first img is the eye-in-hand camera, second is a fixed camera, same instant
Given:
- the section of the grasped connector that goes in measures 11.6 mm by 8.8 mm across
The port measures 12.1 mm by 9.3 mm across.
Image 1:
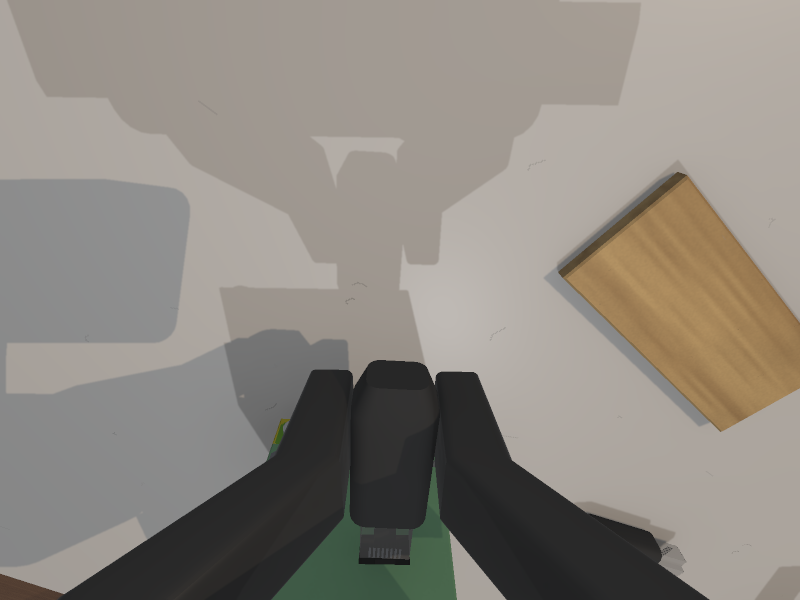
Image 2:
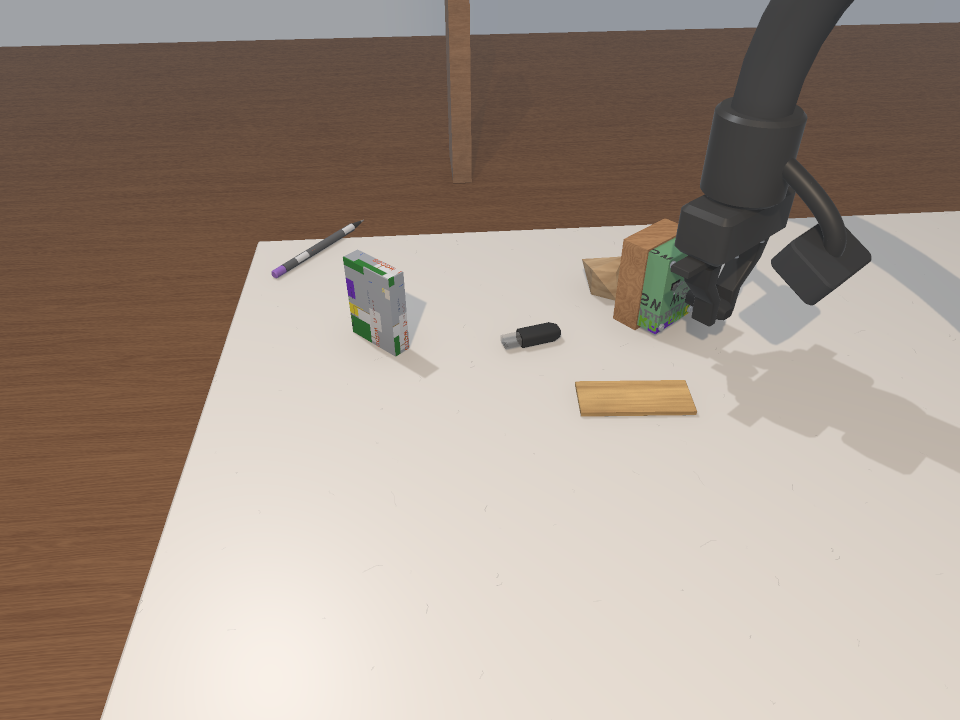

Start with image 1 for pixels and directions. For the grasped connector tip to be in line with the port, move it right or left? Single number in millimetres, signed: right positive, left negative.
0.0
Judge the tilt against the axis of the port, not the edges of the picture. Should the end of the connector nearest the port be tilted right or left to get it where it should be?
right
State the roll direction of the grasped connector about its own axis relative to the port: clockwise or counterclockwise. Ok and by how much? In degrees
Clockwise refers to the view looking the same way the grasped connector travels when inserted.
0 degrees
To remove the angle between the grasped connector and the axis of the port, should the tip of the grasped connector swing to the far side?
yes
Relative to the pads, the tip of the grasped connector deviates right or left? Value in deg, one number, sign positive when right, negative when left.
-3
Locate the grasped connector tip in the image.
(384, 545)
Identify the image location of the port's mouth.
(384, 549)
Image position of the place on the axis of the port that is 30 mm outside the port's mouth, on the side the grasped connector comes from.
(384, 464)
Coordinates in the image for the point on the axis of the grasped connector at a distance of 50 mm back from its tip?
(397, 377)
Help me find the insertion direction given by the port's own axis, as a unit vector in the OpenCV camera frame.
[-0.01, 0.87, 0.49]
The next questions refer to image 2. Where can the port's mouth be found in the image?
(675, 284)
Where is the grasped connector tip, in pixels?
(677, 285)
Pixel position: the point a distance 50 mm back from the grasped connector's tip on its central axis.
(727, 313)
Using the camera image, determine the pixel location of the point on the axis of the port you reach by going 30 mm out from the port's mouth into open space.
(706, 299)
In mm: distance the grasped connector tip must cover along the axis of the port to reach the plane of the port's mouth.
1.6 mm
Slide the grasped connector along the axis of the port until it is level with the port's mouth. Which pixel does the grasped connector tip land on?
(675, 284)
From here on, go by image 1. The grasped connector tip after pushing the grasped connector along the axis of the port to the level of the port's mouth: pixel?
(384, 548)
